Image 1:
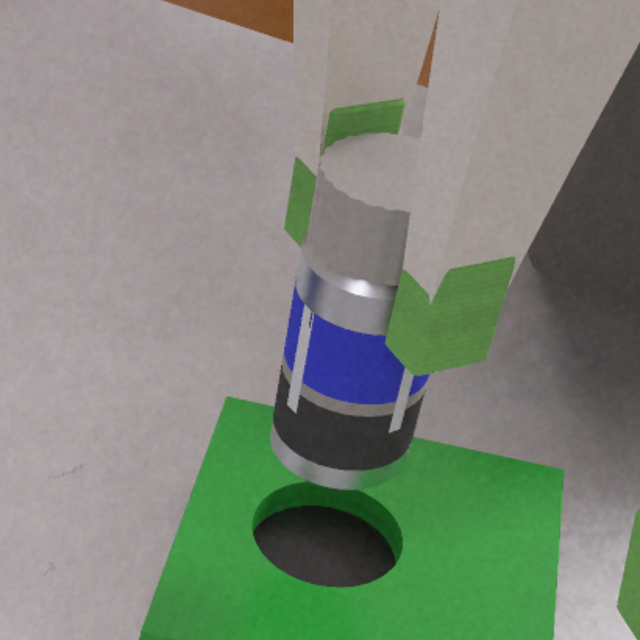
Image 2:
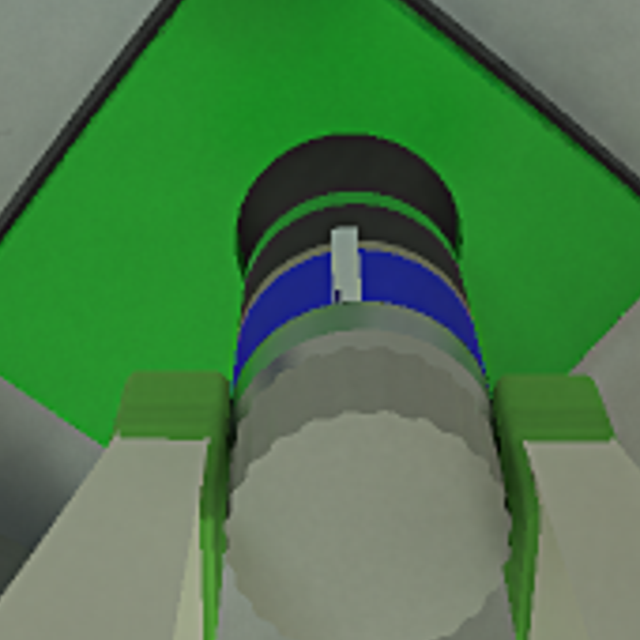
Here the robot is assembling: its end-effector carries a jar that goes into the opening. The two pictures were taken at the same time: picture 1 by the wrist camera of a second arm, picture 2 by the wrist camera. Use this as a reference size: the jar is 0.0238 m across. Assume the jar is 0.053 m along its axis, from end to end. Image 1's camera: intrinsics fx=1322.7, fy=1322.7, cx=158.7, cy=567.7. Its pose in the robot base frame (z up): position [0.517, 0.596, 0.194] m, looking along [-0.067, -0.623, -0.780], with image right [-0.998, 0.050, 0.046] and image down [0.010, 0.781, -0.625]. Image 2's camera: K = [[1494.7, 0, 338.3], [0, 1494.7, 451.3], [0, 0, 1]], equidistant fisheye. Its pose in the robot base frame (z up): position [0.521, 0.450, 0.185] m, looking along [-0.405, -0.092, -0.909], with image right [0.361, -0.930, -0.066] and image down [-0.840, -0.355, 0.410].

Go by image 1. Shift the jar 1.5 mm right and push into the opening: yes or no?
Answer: Yes. It's already straight, so go ahead.
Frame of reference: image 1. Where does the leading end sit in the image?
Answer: (336, 451)
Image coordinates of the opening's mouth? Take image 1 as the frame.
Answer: (327, 532)
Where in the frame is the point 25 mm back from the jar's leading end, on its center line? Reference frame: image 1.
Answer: (362, 332)
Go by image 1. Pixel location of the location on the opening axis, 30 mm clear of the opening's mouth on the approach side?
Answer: (356, 404)
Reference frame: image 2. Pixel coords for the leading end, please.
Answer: (353, 288)
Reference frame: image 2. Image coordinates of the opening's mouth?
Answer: (348, 242)
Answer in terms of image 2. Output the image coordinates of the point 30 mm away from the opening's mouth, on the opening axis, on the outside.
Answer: (353, 340)
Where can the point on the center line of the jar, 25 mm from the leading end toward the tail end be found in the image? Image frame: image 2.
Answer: (359, 385)
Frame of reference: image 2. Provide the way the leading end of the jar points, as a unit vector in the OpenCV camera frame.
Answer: [-0.01, -0.47, 0.89]
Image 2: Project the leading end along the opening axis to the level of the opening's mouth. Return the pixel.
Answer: (349, 228)
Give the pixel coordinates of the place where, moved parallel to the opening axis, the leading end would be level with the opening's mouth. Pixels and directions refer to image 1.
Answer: (318, 534)
